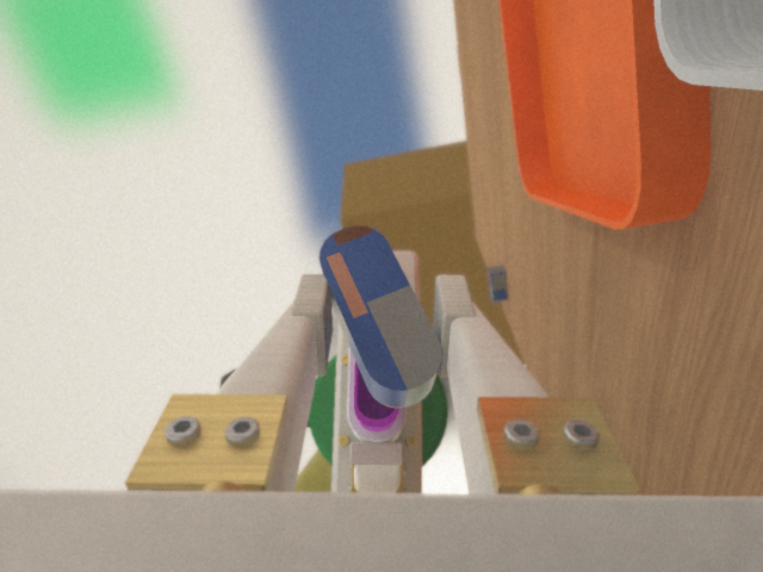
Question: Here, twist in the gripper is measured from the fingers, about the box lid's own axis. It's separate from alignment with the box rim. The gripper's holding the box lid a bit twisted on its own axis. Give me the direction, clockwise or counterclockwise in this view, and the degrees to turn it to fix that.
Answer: Clockwise, 24°
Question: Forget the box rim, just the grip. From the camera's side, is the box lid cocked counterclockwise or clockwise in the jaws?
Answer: counterclockwise
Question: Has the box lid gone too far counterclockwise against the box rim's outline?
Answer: Yes
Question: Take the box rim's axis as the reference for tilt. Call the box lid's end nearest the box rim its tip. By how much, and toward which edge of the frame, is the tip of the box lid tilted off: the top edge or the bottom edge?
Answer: 6° toward the bottom edge
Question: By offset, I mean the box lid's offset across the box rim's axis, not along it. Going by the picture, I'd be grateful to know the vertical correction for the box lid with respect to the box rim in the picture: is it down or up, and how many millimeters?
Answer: Down, 2.4 mm
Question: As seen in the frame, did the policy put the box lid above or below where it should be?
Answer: Above
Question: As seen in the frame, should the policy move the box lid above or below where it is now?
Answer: Below
